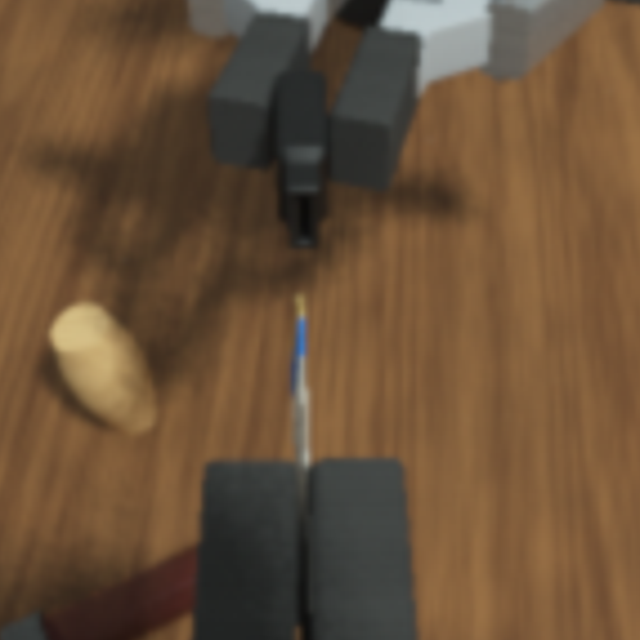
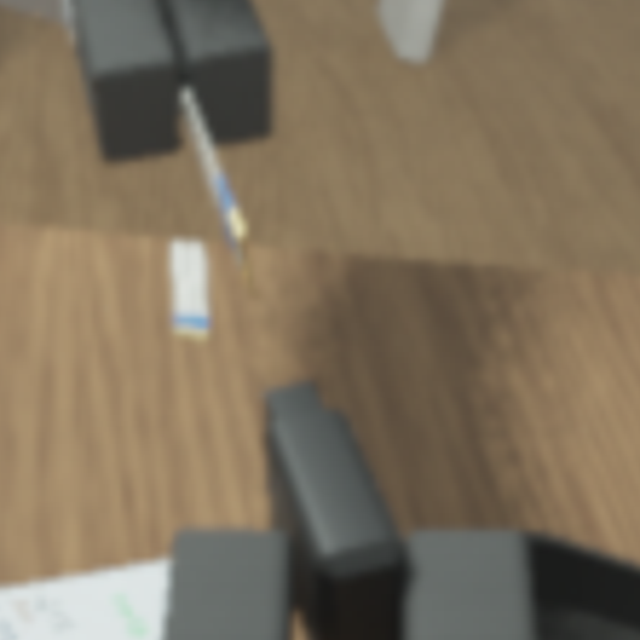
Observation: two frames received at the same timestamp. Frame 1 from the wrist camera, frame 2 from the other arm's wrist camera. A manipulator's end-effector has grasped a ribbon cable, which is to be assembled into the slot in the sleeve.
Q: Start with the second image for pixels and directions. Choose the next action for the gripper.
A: Swing the ribbon cable's tail end 7° away from the viewer, pivoting on its tip. Turn it 7° anticlockwise, as seen from its tail end. Shift the ribbon cable 2.3 mm to the left and 4.2 mm away from the viewer. Then guide it straight in.
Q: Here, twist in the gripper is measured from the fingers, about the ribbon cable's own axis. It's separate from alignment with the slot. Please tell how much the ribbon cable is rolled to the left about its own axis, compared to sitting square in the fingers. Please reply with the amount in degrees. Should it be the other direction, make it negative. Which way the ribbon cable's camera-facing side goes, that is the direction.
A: 7
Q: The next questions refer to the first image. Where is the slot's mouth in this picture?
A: [303, 220]
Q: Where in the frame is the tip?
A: [296, 319]
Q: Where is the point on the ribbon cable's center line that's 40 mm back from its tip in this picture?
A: [305, 601]
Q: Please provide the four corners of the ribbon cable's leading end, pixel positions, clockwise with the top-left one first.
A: [298, 294], [302, 294], [294, 343], [290, 343]
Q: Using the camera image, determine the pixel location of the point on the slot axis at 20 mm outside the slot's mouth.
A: [306, 336]
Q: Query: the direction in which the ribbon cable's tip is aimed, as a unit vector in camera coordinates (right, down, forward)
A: [0.01, -0.61, 0.79]
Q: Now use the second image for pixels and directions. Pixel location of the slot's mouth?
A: [290, 436]
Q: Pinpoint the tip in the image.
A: [248, 267]
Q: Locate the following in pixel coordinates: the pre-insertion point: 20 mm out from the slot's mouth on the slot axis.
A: [241, 311]
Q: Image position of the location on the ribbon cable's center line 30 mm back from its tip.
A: [184, 102]
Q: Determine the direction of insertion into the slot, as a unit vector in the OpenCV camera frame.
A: [0.23, 0.46, -0.86]
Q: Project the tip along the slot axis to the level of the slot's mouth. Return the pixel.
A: [301, 394]
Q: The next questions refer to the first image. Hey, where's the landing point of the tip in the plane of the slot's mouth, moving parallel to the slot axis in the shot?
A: [294, 197]
